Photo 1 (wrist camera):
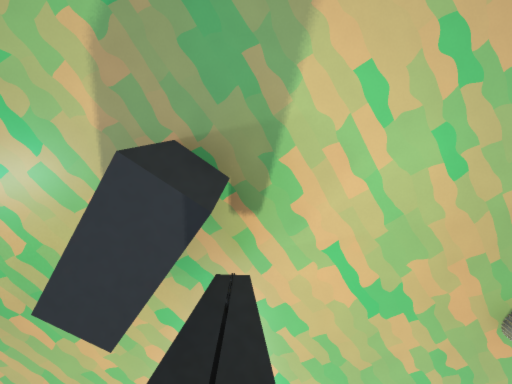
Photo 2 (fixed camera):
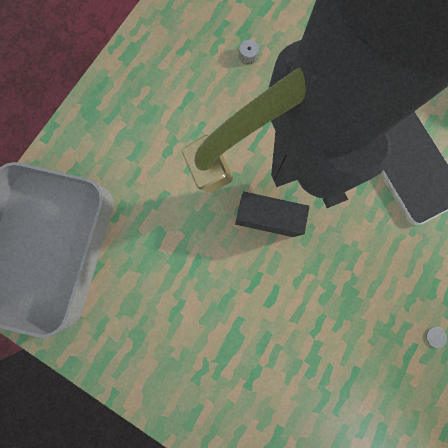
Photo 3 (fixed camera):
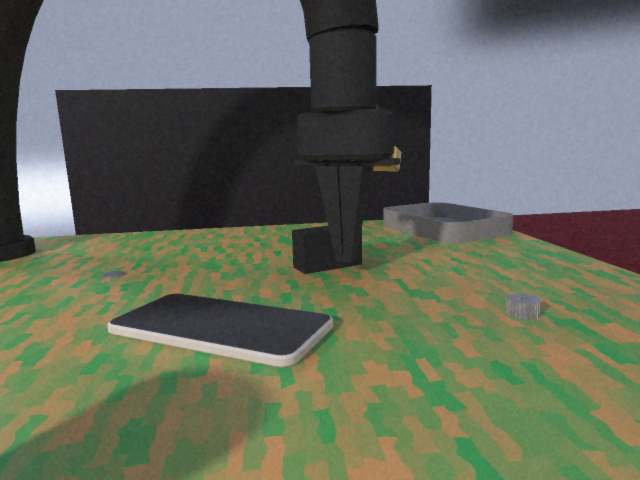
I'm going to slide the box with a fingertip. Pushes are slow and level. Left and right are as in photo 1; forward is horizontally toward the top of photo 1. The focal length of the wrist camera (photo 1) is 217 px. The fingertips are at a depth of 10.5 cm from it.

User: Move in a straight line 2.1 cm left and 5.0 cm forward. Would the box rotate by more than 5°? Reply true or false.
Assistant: true
